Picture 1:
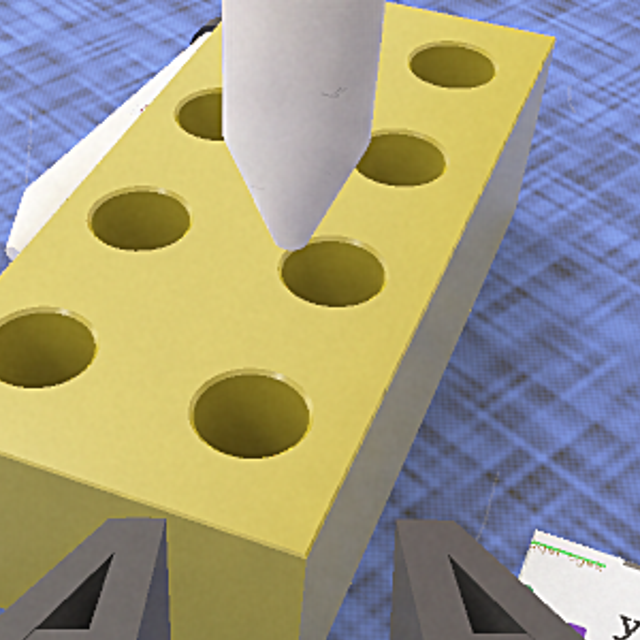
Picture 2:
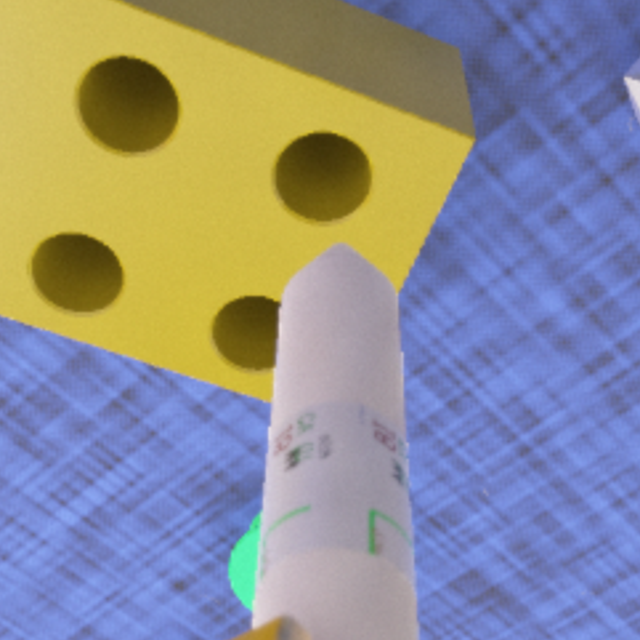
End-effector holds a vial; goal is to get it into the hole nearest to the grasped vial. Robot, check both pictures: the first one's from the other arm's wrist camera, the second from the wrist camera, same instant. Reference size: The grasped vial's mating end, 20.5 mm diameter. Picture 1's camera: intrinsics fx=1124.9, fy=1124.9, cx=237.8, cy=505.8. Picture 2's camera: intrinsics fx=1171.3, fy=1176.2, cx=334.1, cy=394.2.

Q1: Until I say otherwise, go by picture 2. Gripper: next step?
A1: Move the vial 4.1 mm left and 5.4 mm farther from the camera. Then guide it straight in.
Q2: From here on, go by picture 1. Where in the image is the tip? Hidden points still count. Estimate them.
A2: [291, 239]
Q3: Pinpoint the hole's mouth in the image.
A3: [251, 412]
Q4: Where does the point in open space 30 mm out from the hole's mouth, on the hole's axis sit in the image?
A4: [254, 282]
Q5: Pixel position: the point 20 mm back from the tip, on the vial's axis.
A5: [297, 120]
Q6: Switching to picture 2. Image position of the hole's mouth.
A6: [323, 179]
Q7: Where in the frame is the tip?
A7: [340, 255]
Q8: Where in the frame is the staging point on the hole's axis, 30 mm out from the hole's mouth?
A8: [319, 247]
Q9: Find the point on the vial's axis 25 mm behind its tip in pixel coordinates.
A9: [339, 329]
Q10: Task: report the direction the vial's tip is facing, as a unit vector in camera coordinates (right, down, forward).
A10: [0.01, -0.60, 0.80]
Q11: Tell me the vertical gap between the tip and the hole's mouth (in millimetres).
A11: 42.0
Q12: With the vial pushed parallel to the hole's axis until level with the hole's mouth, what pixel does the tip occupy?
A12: [343, 157]
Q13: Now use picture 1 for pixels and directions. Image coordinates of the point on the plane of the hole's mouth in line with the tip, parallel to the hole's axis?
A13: [280, 430]
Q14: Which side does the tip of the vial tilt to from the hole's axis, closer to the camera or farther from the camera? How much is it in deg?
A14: 0 deg
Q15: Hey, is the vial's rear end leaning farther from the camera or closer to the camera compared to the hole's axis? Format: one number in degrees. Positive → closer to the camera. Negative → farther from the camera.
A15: 0
